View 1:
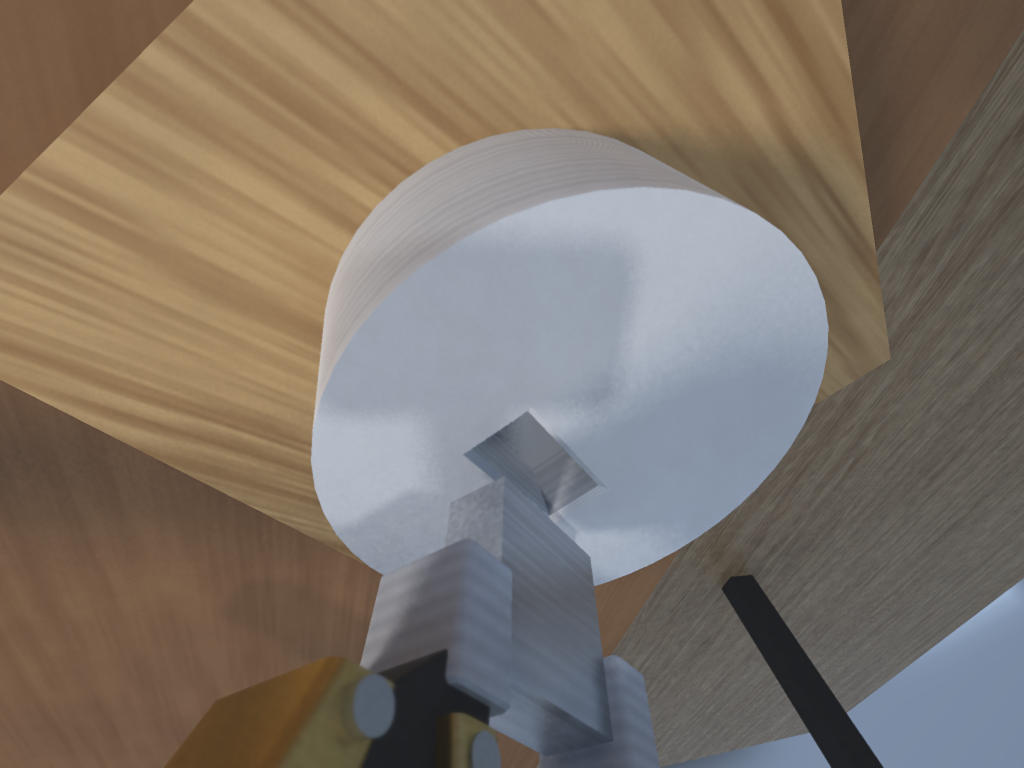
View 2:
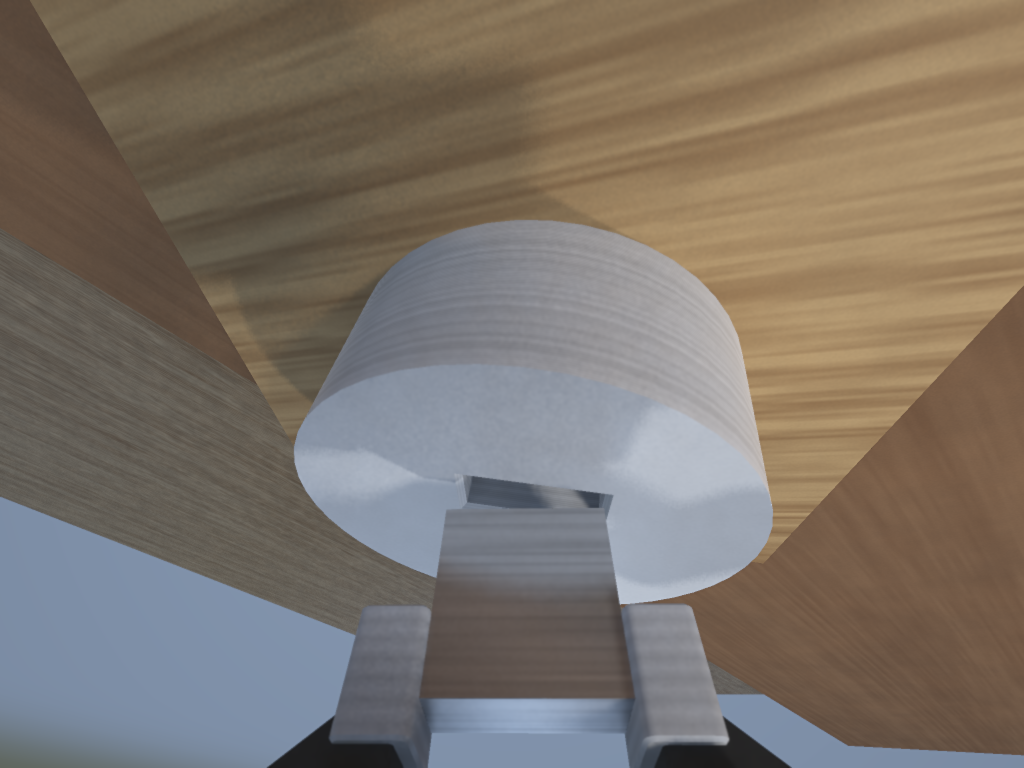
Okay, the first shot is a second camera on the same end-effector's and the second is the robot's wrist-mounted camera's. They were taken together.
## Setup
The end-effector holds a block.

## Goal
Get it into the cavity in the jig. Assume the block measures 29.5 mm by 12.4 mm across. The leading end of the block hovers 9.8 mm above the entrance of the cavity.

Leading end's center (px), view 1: [523, 530]
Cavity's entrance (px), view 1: [541, 473]
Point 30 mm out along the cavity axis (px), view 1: [593, 608]
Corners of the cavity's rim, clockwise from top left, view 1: [472, 454], [529, 415], [600, 489], [551, 520]
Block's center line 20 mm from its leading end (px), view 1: [524, 632]
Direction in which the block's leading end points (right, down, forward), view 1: [0.01, -0.60, 0.80]
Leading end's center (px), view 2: [525, 528]
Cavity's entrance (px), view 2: [531, 502]
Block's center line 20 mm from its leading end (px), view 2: [526, 631]
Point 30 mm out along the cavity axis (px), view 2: [509, 652]
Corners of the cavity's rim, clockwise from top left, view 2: [460, 477], [605, 497], [598, 526], [465, 507]
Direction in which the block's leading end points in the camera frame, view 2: [0.01, -0.60, 0.80]
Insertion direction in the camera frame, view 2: [0.16, -0.75, 0.65]
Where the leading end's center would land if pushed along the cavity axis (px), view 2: [531, 485]
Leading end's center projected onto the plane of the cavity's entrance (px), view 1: [512, 492]
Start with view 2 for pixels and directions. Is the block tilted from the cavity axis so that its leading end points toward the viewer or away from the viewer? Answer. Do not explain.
Away
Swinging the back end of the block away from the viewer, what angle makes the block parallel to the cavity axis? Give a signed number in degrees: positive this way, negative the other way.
12
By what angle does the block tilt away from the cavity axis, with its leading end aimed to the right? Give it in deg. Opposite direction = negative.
-8
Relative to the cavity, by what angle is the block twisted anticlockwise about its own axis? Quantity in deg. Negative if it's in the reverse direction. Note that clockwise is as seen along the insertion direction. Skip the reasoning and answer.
2
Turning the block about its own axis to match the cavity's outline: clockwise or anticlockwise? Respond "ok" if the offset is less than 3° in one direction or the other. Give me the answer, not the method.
ok
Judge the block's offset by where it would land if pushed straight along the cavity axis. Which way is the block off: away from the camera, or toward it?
toward
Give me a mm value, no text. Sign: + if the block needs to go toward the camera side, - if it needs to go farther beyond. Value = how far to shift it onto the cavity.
-7.6
